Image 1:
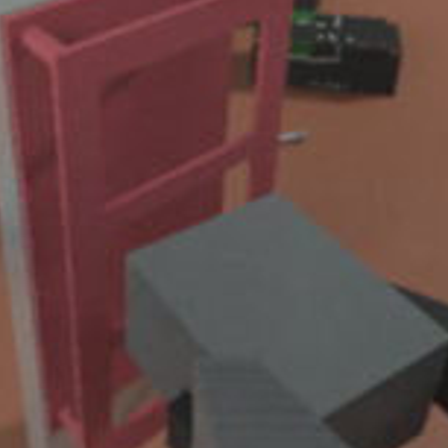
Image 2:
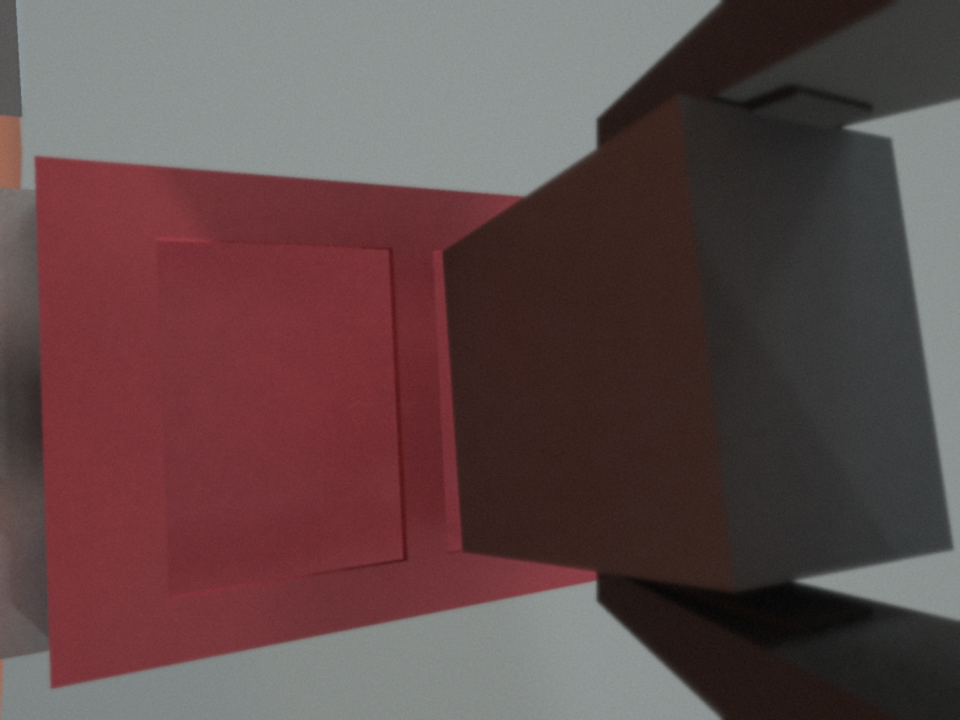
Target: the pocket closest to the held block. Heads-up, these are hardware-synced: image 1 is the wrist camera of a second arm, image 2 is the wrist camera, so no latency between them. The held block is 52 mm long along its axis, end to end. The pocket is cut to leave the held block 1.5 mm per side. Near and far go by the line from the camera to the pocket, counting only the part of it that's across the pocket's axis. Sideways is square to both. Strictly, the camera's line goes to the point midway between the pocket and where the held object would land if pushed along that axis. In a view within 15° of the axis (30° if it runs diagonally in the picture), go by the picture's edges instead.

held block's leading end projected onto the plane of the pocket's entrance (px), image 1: (183,252)
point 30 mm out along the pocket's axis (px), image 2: (653,391)

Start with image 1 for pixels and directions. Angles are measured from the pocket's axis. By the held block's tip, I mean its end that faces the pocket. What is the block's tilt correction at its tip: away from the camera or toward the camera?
The tip needs 3° toward the camera.
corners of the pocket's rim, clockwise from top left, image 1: (105,234), (255,155), (247,252), (109,335)

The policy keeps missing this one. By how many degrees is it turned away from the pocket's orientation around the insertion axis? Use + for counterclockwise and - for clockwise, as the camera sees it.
-2°

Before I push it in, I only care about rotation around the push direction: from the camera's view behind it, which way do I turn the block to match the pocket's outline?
Counterclockwise
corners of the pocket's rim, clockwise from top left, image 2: (432,249), (605,256), (621,526), (447,554)
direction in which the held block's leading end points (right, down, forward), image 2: [-0.46, 0.15, 0.88]
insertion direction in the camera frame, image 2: [-0.47, 0.06, 0.88]
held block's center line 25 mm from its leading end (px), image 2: (643,373)
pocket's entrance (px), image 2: (532,395)
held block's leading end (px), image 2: (540,395)
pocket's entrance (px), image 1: (183,244)

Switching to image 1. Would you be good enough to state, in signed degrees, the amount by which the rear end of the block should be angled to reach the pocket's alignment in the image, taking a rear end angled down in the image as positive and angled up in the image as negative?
-5°

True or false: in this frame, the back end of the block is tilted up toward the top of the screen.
False
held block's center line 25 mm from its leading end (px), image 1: (269,339)
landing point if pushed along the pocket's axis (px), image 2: (517,396)

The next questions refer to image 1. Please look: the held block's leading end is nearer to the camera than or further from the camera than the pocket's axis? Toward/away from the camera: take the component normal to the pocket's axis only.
further

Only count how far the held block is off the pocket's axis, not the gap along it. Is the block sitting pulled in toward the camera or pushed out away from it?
Pushed out away from the camera, 2.3 mm.
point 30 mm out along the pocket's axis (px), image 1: (271,320)
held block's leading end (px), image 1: (201,268)
